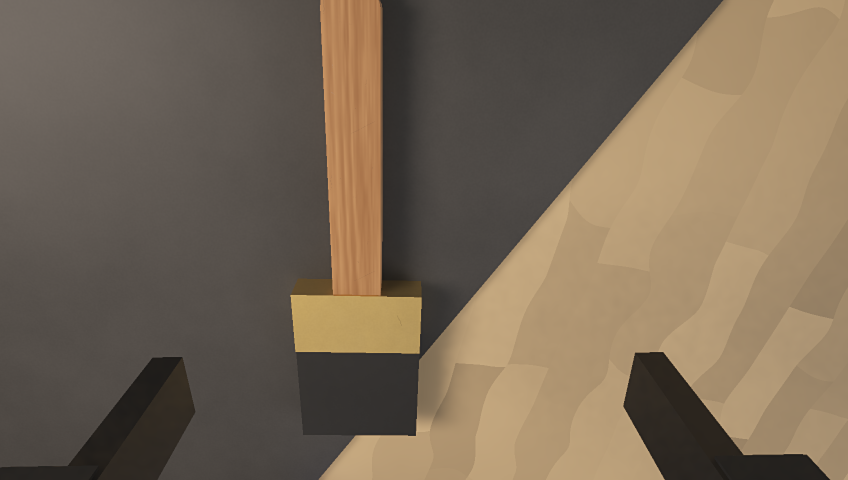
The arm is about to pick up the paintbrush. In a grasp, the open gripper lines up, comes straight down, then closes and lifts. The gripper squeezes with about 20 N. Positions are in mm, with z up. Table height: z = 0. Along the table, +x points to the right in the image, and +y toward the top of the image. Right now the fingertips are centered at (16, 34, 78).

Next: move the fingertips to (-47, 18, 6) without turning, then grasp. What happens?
A finger hits the paintbrush on the way in.

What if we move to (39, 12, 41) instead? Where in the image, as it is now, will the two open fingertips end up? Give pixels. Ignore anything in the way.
(320, 358) and (640, 355)

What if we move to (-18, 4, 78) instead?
(84, 475) and (486, 468)

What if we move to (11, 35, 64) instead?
(196, 344) and (592, 340)

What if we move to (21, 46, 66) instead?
(222, 312) and (637, 309)
